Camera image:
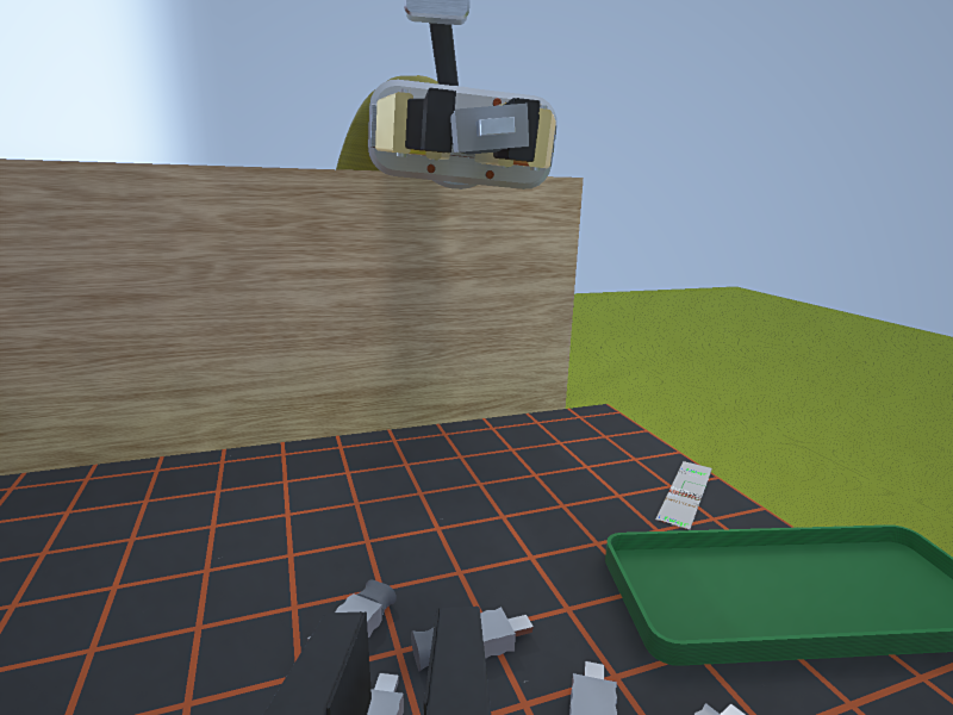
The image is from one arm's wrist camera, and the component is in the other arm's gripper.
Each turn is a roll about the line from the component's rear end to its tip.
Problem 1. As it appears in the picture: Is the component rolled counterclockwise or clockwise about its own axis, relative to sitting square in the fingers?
Counterclockwise

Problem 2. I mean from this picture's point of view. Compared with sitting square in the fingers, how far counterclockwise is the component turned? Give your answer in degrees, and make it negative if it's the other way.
10

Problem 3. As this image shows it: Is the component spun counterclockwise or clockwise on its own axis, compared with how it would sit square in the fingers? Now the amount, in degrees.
Counterclockwise, 10 degrees
